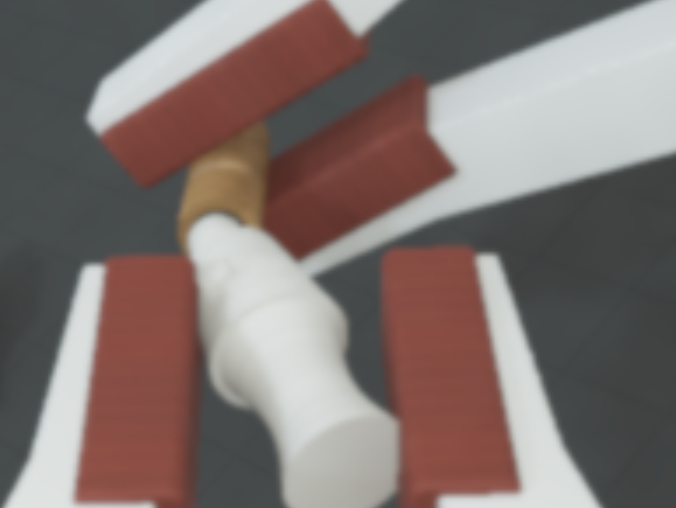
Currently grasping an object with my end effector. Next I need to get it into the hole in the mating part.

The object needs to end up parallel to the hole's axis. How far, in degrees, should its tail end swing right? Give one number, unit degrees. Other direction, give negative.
-23.7
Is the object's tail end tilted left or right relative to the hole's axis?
right
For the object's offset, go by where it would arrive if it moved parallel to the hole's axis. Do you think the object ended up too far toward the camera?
Yes
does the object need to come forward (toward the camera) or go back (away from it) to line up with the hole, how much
back, 3 mm
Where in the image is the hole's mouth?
[219, 234]
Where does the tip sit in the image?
[212, 236]
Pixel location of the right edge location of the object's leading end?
[237, 234]
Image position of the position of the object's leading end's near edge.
[216, 214]
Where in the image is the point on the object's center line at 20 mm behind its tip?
[278, 348]
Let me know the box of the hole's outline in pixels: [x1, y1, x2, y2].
[192, 211, 246, 257]
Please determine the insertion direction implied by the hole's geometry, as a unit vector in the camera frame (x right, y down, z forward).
[0.06, -0.50, 0.87]
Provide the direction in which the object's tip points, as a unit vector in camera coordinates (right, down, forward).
[-0.34, -0.53, 0.78]
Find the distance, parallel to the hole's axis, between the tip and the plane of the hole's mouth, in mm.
6 mm
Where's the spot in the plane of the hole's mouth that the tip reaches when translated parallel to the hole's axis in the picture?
[217, 208]
